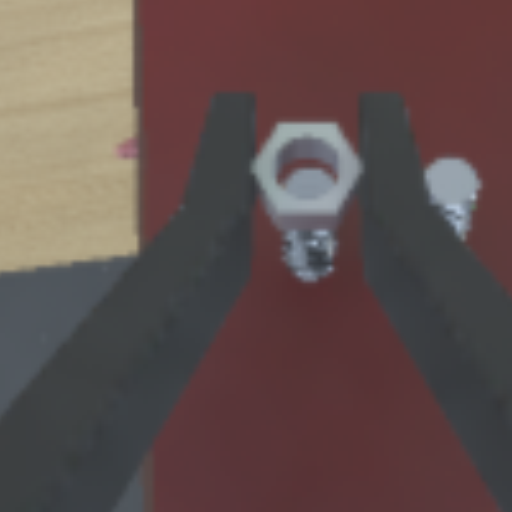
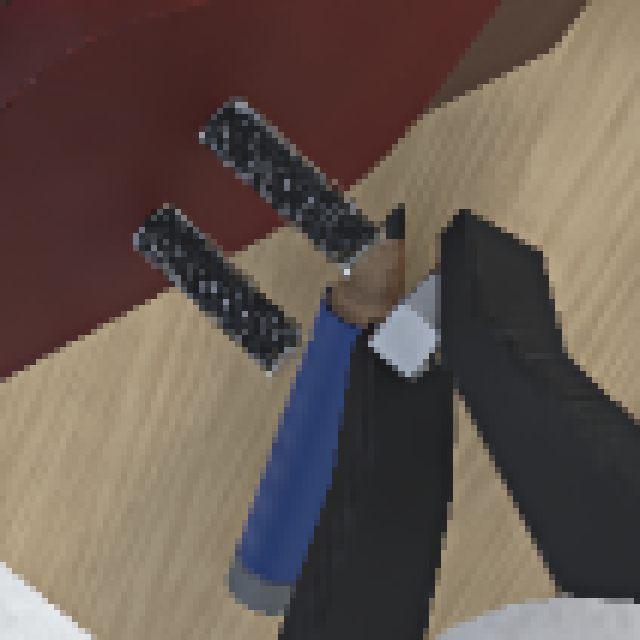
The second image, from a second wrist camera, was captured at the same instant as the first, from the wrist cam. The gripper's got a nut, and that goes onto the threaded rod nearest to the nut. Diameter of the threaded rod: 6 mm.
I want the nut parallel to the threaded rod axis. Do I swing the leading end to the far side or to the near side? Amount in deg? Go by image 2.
0.0 degrees

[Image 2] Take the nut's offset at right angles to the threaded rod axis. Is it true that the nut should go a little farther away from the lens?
Yes

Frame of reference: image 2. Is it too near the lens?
Yes
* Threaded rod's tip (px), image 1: (310,191)
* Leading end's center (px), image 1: (307,187)
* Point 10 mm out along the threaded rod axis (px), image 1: (310,152)
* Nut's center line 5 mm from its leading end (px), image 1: (307,168)
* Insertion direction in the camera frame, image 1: [0.00, 0.50, 0.86]
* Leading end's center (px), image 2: (406,304)
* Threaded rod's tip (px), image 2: (367,255)
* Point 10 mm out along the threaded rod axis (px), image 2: (444,327)
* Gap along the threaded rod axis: 6.2 mm
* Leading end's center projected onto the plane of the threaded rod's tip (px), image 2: (358,259)
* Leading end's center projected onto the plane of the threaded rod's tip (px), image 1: (307,211)
